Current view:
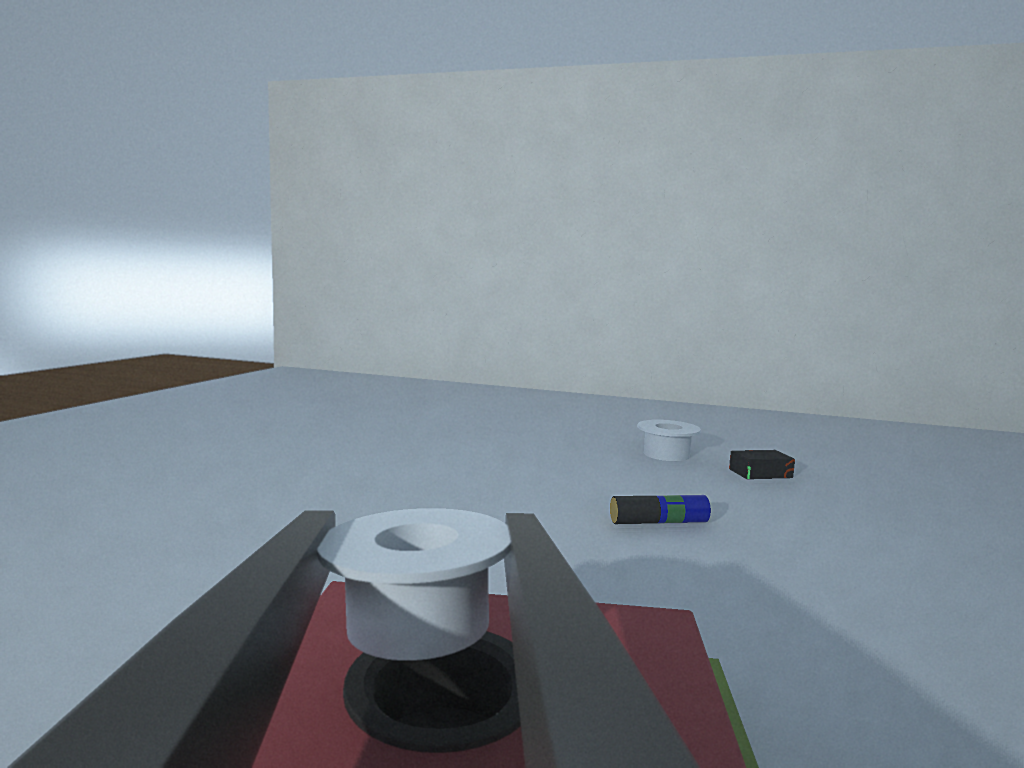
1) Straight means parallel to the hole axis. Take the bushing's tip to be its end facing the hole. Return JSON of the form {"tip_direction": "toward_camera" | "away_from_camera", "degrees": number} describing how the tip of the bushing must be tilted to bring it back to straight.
{"tip_direction": "away_from_camera", "degrees": 4}
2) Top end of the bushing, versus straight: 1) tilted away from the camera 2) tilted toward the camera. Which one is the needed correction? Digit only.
2
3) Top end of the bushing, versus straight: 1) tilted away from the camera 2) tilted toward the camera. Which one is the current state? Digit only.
1
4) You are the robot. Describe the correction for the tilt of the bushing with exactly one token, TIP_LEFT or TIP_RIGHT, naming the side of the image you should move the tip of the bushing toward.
TIP_LEFT
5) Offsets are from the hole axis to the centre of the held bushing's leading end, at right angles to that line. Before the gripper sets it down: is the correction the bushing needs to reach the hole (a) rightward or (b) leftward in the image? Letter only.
a
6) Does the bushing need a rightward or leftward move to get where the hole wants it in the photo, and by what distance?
Rightward, 6 mm
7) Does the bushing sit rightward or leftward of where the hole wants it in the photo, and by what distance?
Leftward, 6 mm
